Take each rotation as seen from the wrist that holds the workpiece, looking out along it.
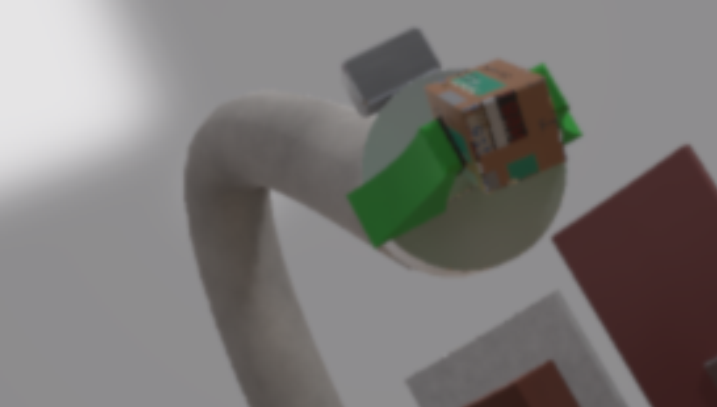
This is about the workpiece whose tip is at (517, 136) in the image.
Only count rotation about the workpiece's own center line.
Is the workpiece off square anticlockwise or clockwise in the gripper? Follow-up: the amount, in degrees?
7° anticlockwise
